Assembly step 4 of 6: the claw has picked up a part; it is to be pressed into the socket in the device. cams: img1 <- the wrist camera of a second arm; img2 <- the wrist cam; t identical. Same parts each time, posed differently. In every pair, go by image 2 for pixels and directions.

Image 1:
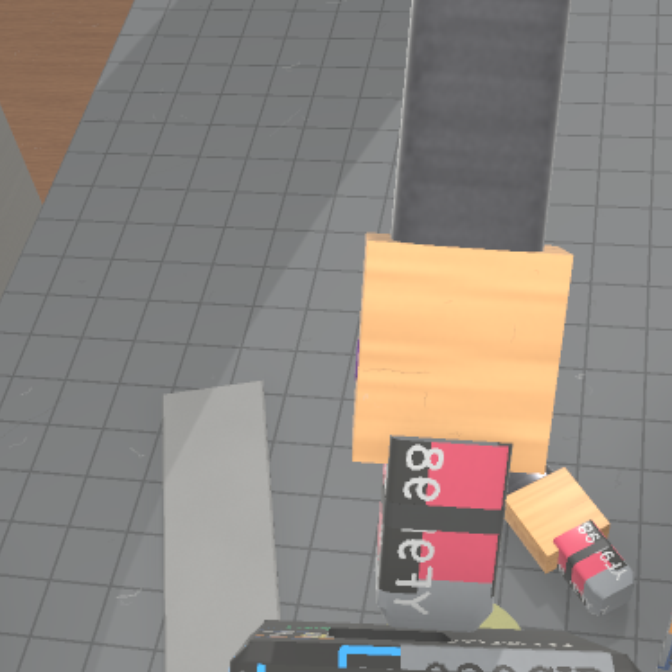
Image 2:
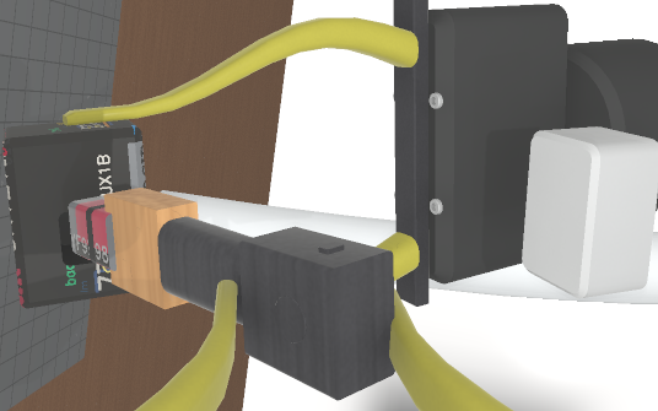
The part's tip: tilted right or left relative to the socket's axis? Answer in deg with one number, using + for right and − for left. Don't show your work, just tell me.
-20
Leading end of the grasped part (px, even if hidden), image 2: [90, 221]

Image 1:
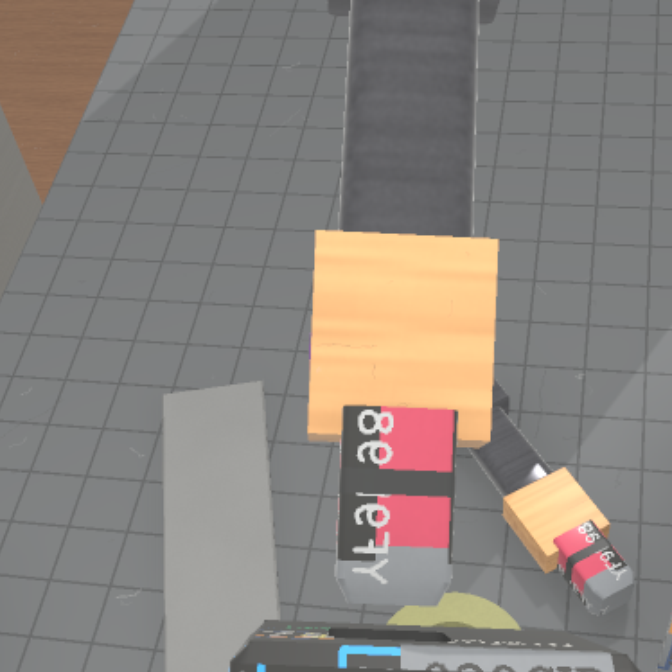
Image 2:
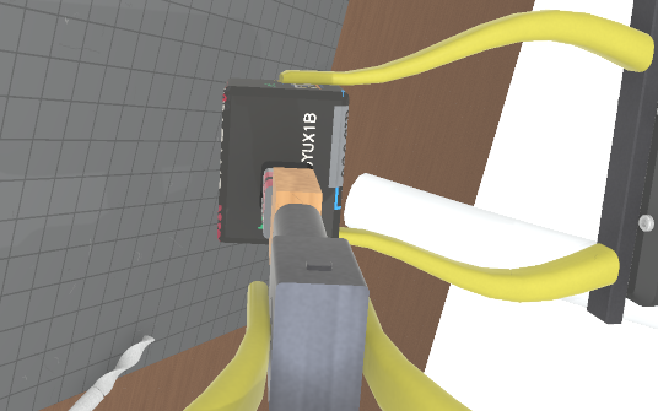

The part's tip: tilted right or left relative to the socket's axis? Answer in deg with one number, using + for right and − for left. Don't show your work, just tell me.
0
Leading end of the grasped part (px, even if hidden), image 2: [286, 190]

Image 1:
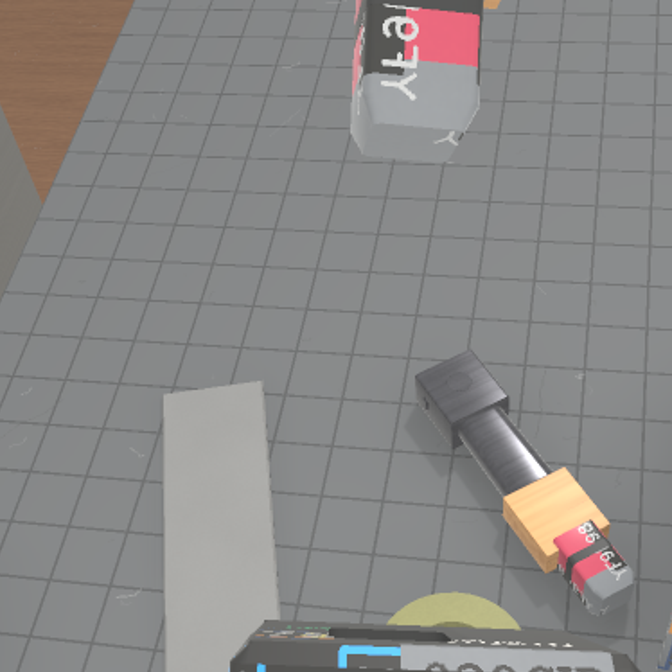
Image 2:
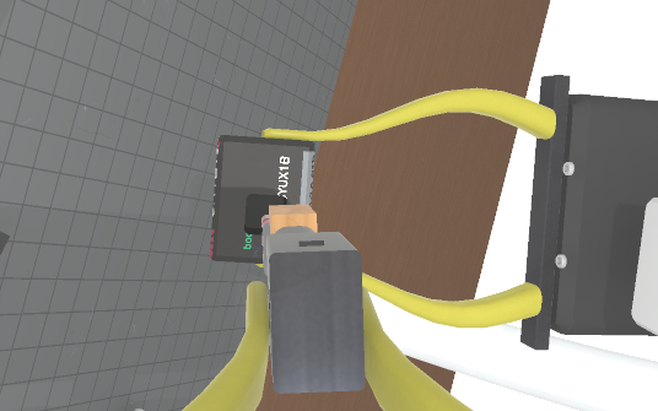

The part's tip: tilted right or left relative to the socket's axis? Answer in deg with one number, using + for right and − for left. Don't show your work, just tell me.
+1
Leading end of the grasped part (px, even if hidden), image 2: [286, 237]

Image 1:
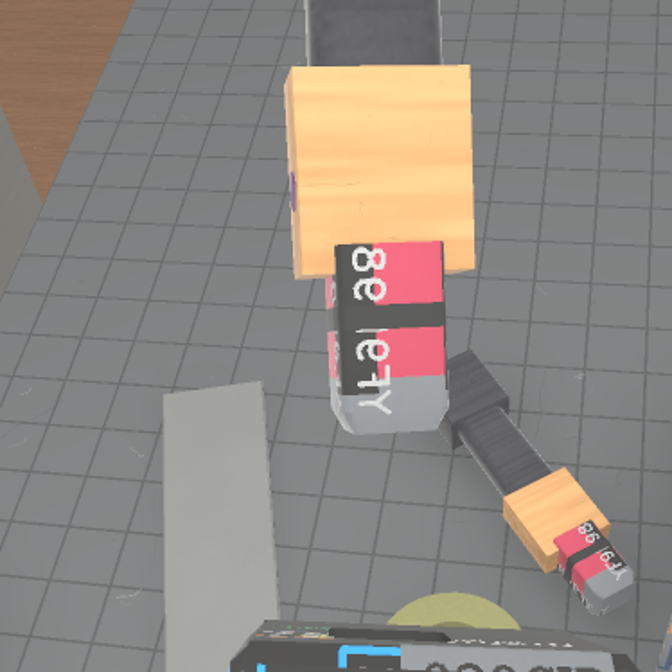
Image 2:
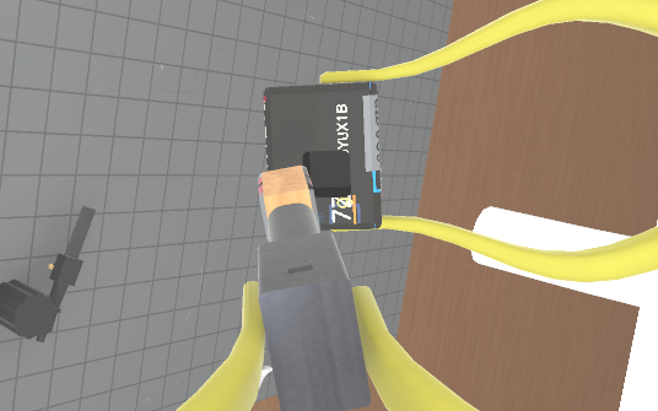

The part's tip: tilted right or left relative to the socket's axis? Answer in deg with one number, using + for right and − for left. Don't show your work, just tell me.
-11
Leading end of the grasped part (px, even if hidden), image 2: [285, 190]

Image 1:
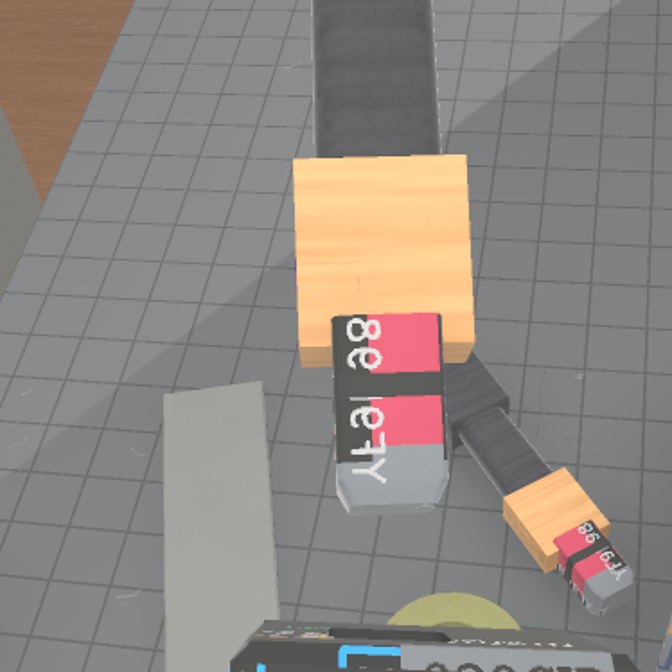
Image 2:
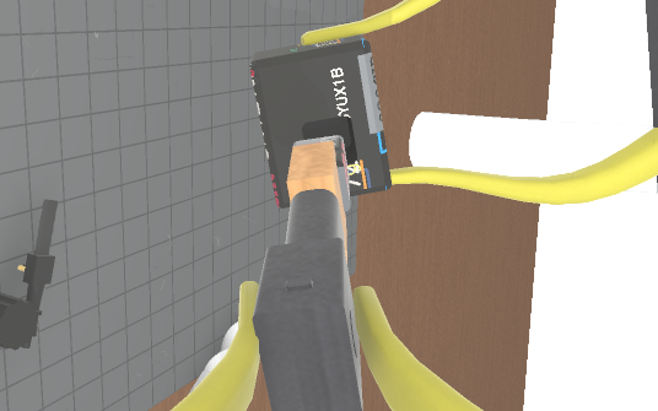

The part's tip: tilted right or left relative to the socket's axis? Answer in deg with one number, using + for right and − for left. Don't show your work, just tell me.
+4
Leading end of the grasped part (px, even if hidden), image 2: [321, 158]

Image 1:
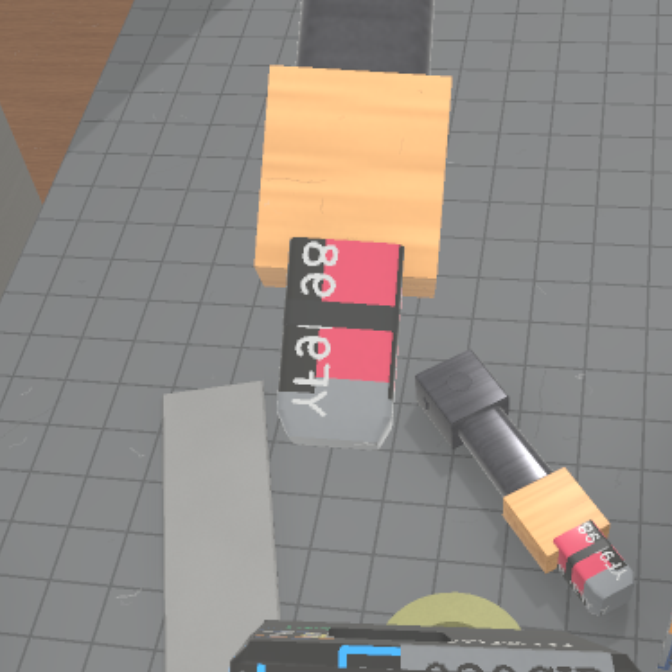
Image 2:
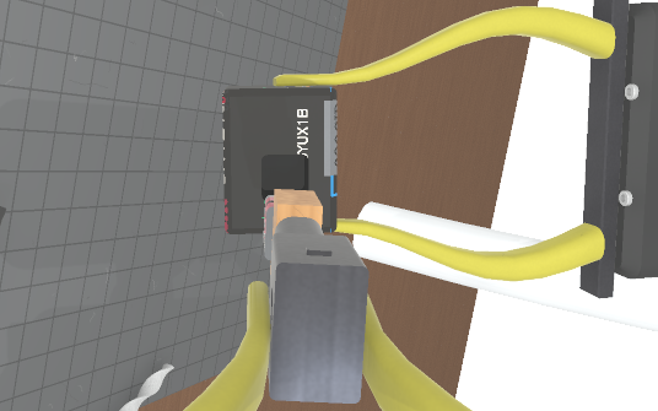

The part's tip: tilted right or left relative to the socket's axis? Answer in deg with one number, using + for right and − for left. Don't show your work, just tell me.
0
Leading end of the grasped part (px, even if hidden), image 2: [288, 218]
